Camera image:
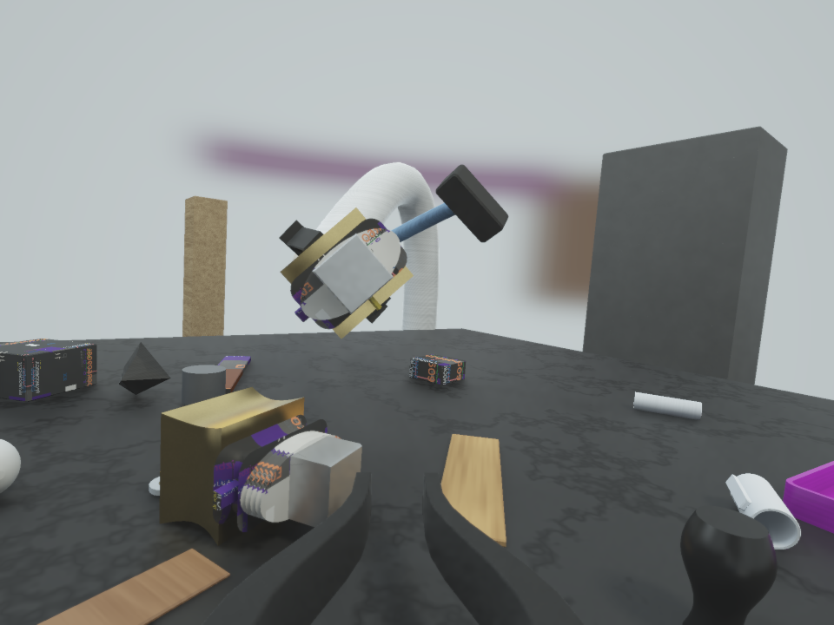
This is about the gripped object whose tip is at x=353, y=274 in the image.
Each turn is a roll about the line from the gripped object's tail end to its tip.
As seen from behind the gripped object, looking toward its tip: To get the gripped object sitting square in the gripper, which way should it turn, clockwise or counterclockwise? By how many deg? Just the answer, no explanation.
Clockwise, 5.7°
